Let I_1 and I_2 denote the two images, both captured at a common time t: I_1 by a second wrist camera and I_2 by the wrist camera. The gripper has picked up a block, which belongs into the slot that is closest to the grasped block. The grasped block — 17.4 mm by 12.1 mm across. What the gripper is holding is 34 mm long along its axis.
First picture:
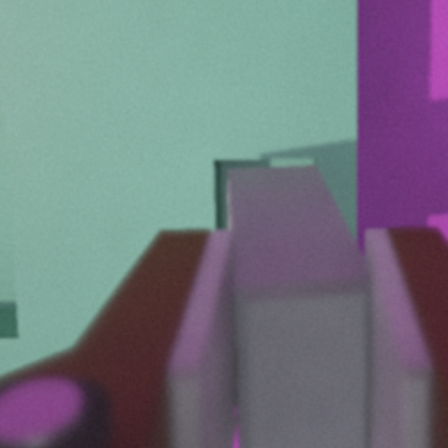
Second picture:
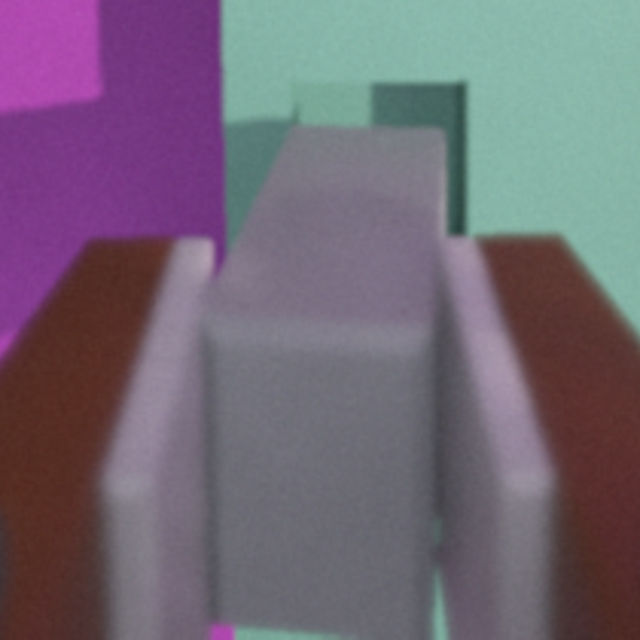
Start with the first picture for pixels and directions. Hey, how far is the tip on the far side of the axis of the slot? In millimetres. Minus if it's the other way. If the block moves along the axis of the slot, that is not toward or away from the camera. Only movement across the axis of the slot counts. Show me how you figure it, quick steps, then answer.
The first picture: tip at [272, 225], slot at [265, 226]
The second picture: tip at [369, 226], slot at [380, 197]
Let g be the gap along the axis, d the offset away from the first picture's camera, and s the offset to the right in the first picture
s ≈ 0.9 mm
In the first picture it looks -0.2 mm out along the axis: 0.39 g + 0.92 d - 0.01 s = -0.2
In the second picture it looks 2.2 mm out along the axis: 0.36 g - 0.9 d - 0.23 s = 2.2
Solving: g = 3.0 mm, d = -1.5 mm
=> -1.5
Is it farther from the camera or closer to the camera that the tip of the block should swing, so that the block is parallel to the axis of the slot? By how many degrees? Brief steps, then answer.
If it were straight, the block would be seen about 23° from end-on
It's seen about 23° from end-on
Its rear end leans 23 - 23 = 0°
=> 0 degrees
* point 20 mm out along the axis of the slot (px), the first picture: [257, 298]
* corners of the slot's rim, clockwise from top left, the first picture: [213, 159], [316, 158], [317, 291], [216, 292]
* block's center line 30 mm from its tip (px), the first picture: [301, 354]
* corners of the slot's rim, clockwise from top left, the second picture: [292, 83], [468, 81], [466, 309], [295, 310]
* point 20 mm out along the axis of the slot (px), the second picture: [397, 311]
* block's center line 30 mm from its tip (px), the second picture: [324, 445]
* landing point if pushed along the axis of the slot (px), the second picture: [368, 212]
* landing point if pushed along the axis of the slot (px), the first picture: [273, 217]
